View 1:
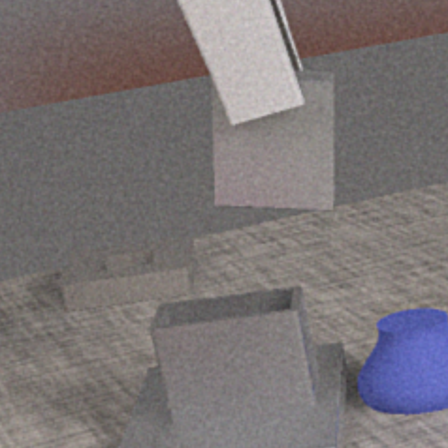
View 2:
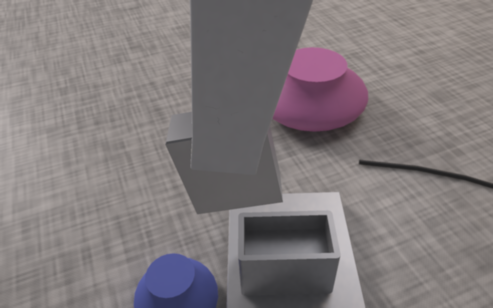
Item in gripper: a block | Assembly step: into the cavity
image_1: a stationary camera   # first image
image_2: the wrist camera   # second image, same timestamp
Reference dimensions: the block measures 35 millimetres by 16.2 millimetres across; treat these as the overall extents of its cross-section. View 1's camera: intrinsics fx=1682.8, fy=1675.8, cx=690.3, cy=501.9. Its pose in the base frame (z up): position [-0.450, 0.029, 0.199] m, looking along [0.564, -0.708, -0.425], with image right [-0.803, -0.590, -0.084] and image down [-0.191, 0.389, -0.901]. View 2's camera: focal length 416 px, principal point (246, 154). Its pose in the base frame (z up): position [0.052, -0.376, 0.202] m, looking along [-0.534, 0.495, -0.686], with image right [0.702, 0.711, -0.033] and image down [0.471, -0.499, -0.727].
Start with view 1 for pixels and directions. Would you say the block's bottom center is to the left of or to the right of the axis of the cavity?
right

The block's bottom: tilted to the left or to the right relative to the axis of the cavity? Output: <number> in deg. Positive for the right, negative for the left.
-9.8

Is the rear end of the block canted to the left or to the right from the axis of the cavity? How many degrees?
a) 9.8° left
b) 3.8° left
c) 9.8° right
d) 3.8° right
c
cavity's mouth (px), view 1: (227, 307)
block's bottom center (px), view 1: (275, 202)
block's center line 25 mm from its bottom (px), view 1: (274, 122)
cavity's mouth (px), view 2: (287, 234)
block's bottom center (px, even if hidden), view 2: (239, 194)
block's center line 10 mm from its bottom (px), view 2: (234, 177)
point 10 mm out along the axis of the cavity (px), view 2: (287, 220)
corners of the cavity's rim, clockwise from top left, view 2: (243, 217), (327, 214), (334, 252), (244, 255)
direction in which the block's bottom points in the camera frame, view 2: [0.20, 0.72, 0.66]
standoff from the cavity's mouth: 30.9 mm
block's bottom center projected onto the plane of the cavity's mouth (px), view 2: (242, 238)
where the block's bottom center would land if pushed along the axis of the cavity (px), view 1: (294, 297)
